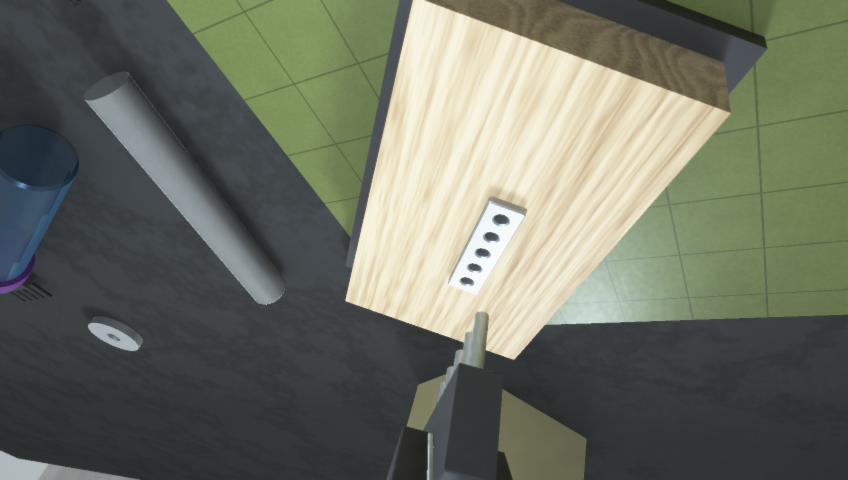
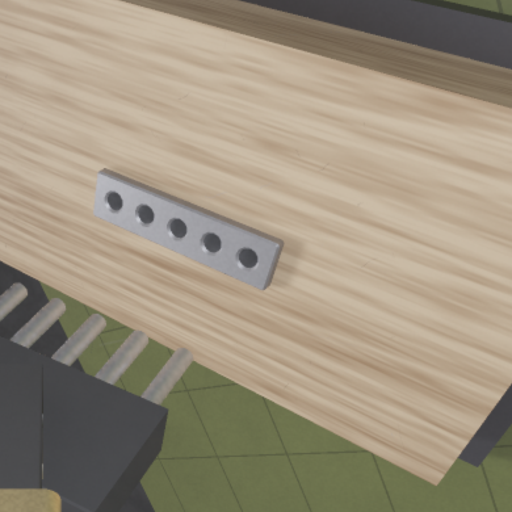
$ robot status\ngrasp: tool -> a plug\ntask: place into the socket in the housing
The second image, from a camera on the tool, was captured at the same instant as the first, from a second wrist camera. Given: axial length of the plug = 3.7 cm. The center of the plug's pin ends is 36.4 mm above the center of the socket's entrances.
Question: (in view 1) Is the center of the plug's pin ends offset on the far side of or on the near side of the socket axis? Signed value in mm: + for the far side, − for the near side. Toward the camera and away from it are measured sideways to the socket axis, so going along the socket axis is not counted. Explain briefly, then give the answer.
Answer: View 1: leading end at (462, 353), socket at (482, 253)
View 2: leading end at (98, 321), socket at (177, 229)
Let g be the gap along the axis, d the offset away from view 1's camera, and s the offset to the right in view 1
s ≈ 0.8 mm
In view 1 it looks 24.5 mm out along the axis: 0.78 g + 0.62 d = 24.5
In view 2 it looks 5.0 mm across the axis (down is positive): -0.66 d + 0.75 s = 5.0
Solving: g = 36.7 mm, d = -6.7 mm
Answer: -6.7

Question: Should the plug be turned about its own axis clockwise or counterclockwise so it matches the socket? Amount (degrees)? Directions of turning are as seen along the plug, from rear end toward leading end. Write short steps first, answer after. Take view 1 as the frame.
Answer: Across its leading end, its midline runs from (455, 351) to (468, 355)
Matched to the socket, that would run from (456, 351) to (468, 355)
So it's rolled about 1° counterclockwise
Answer: clockwise, 1°

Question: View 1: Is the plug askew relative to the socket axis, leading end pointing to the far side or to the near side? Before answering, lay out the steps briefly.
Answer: Leading end at (462, 353)
20 mm back along its center line: (451, 431)
If it were straight, that would be at (443, 433)
The difference has a component of 3.4 px to the near side
At about 1.66 px/mm, that's 3.4 / 1.66 = 2.0 mm
Its rear end leans asin(2.0 / 20) = 6° that way, so its leading end points to the far side
Answer: far side

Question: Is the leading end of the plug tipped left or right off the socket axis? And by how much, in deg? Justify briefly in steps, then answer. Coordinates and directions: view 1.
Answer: Leading end at (462, 353)
20 mm back along its center line: (451, 431)
If it were straight, that would be at (443, 433)
The difference has a component of 7.2 px right
At about 4.65 px/mm, that's 7.2 / 4.65 = 1.5 mm
Its rear end leans asin(1.5 / 20) = 4° that way, so its leading end points left
Answer: left, 4°
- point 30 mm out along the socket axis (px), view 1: (461, 342)
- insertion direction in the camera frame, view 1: [0.25, -0.75, 0.61]
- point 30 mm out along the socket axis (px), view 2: (89, 291)
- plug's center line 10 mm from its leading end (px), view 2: (67, 354)
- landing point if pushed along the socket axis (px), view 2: (206, 240)
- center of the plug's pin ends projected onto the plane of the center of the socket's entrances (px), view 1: (488, 240)
